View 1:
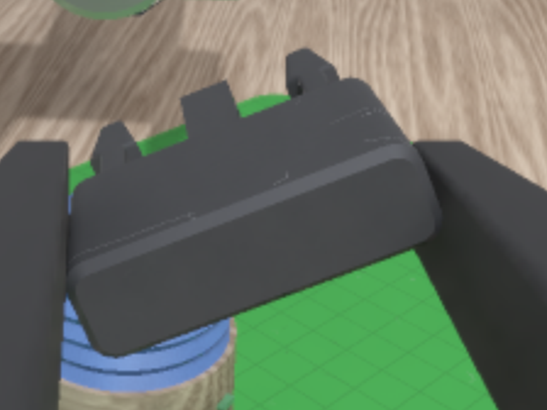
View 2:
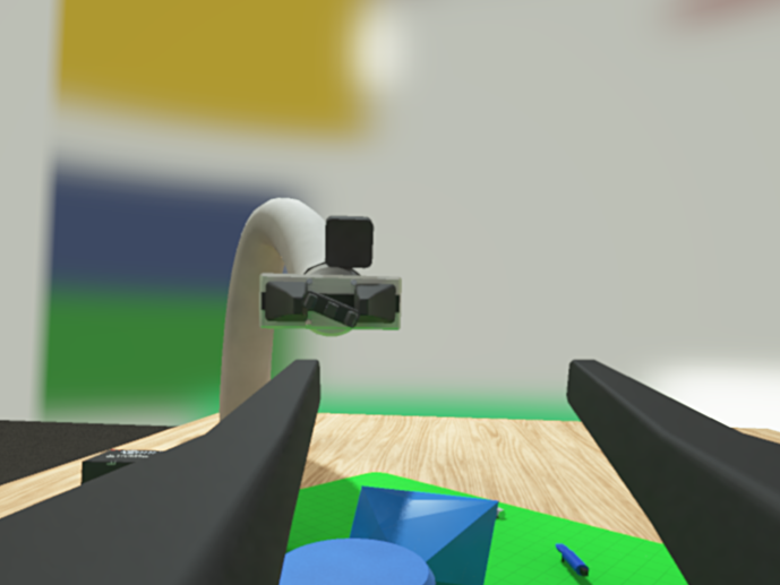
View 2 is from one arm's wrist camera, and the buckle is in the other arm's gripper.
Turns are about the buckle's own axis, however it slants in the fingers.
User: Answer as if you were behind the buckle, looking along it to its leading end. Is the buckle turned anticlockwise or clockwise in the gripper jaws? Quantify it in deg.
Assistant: anticlockwise, 23°
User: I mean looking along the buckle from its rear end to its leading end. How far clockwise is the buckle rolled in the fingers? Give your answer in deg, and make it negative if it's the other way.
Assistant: -23
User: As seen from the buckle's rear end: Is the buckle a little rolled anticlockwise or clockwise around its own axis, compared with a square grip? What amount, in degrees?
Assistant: anticlockwise, 23°
